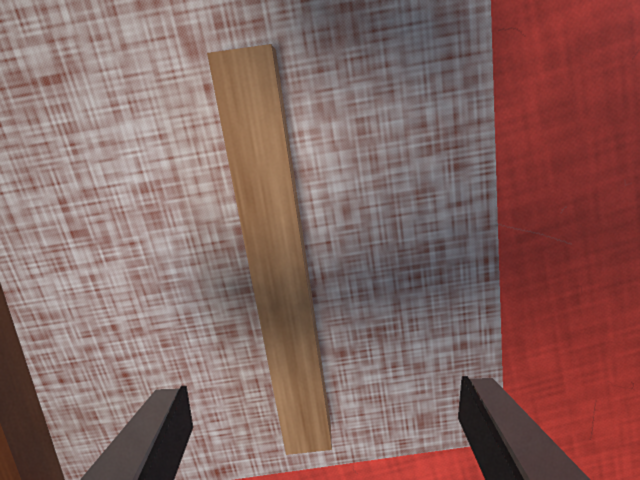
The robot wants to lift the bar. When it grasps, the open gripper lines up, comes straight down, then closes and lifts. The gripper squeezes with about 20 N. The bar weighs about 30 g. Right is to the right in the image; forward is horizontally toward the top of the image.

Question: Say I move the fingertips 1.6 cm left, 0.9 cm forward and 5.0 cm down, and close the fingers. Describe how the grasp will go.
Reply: The fingers miss it, and close on air.
